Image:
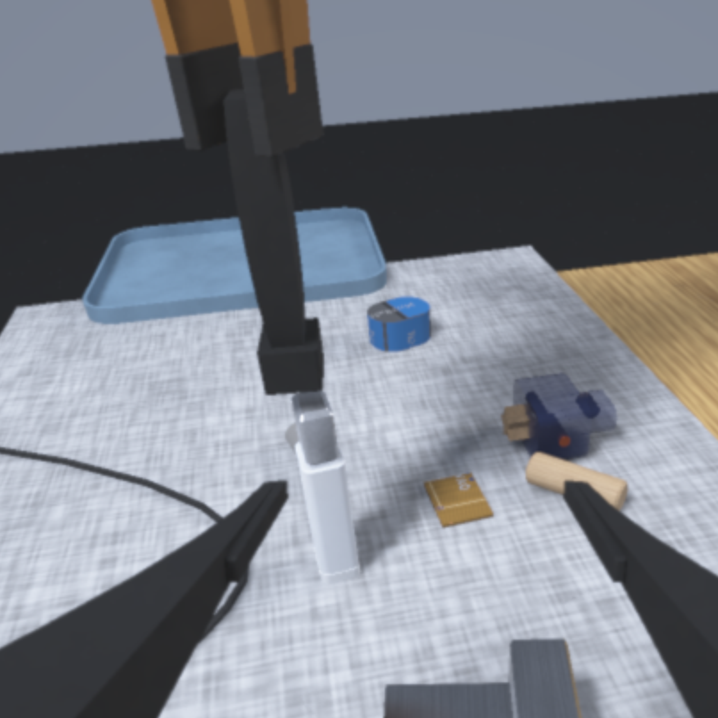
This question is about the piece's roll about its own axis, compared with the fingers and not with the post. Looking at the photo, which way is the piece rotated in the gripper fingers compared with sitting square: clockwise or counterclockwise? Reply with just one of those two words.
counterclockwise
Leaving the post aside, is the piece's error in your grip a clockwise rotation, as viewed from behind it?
No
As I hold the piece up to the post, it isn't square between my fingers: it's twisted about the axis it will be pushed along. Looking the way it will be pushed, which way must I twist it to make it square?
Clockwise
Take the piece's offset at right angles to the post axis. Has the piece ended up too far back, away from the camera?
Yes
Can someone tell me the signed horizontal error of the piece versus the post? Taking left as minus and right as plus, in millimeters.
-3.7 mm
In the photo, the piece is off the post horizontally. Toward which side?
The left side
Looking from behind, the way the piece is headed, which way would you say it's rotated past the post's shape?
Clockwise.
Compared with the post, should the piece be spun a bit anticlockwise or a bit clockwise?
anticlockwise
